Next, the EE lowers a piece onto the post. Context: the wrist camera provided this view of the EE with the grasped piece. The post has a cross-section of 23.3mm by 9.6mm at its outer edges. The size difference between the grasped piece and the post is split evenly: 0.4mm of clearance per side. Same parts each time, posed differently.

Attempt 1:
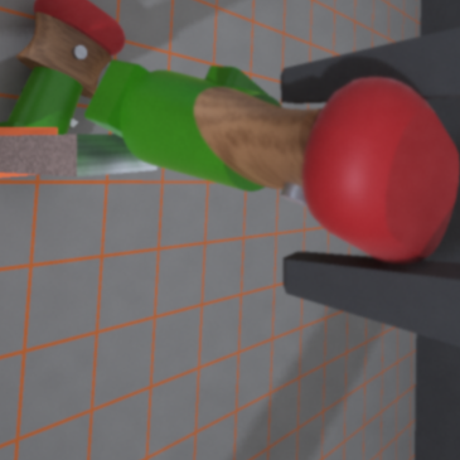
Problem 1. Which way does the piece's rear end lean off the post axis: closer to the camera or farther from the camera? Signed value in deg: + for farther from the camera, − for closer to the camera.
1

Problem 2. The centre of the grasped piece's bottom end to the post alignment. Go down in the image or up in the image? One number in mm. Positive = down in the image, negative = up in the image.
10.0

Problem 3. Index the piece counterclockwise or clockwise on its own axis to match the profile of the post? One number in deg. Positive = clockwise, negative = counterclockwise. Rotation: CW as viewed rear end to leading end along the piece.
-23

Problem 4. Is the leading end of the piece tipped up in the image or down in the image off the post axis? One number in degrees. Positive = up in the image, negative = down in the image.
12
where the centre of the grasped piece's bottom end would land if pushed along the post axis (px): (129, 112)

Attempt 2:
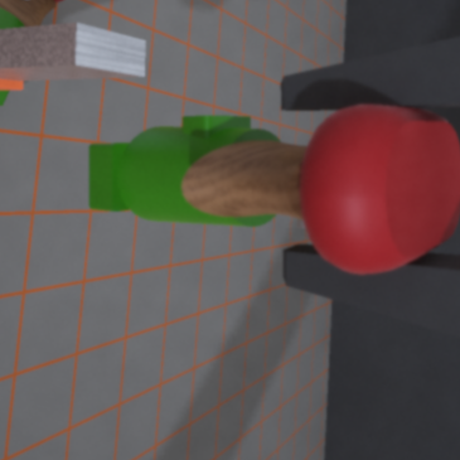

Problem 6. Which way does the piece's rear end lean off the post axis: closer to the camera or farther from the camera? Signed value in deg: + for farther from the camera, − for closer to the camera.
-9

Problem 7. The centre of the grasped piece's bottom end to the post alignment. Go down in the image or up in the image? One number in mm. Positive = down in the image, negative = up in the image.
-29.5

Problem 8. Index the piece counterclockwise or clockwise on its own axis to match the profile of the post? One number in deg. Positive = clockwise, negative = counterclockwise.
2

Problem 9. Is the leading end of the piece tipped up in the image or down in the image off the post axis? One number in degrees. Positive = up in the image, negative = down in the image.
-2
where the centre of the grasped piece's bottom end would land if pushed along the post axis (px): (121, 171)

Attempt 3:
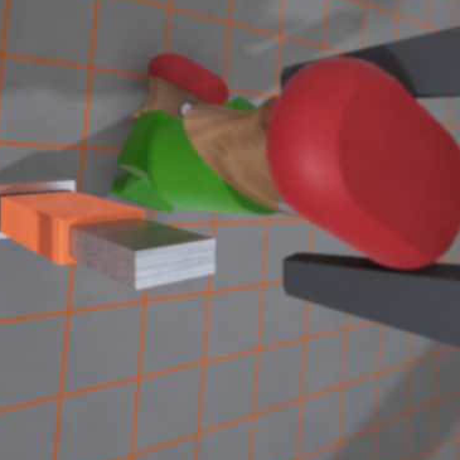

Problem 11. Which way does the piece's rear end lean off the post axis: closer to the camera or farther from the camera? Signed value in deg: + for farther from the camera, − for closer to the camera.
1

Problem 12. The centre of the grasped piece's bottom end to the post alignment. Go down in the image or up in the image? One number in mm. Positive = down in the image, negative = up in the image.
24.7

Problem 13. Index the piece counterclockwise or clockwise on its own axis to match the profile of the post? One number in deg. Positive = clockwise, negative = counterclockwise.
-29

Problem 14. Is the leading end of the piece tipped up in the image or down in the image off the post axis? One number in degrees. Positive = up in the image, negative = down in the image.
-2
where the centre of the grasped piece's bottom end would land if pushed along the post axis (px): (171, 162)
